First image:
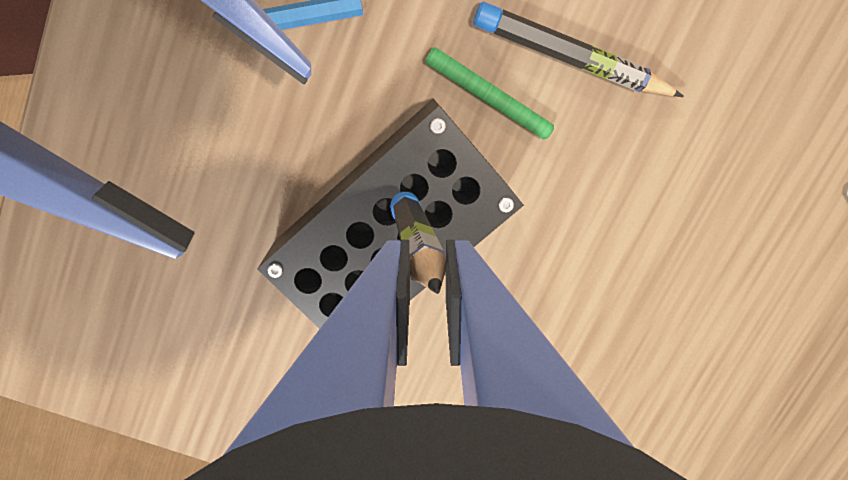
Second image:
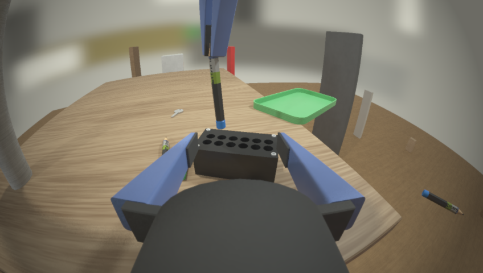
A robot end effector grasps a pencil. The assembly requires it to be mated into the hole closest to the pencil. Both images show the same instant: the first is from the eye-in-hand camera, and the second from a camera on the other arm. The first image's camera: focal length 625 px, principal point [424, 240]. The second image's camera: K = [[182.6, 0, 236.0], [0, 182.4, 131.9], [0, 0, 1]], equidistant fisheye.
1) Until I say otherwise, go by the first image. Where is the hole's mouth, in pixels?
[414, 187]

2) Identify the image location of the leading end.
[404, 205]

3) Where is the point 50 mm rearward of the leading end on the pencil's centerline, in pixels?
[416, 236]

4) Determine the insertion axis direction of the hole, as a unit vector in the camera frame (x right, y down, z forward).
[-0.04, -0.30, 0.95]

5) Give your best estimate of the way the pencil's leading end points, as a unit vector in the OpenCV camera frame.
[-0.10, -0.24, 0.97]

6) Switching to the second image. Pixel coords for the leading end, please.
[221, 127]

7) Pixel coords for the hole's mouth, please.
[218, 143]

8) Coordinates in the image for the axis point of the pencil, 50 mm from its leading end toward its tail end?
[216, 85]

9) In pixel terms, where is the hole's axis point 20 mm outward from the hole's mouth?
[218, 128]

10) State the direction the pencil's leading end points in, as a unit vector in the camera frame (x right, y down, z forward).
[0.07, 0.88, 0.46]

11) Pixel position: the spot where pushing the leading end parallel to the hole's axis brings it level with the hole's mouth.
[221, 144]

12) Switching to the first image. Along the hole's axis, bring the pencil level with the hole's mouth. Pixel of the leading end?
[404, 192]

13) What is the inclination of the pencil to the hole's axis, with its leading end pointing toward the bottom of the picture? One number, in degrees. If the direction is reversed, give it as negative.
+3

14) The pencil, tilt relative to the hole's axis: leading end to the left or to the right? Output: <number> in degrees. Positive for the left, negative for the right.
+3

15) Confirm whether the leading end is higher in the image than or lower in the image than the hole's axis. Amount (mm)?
Lower, 1.7 mm

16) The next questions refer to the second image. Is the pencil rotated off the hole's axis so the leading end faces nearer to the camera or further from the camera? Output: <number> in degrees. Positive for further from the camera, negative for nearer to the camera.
-1
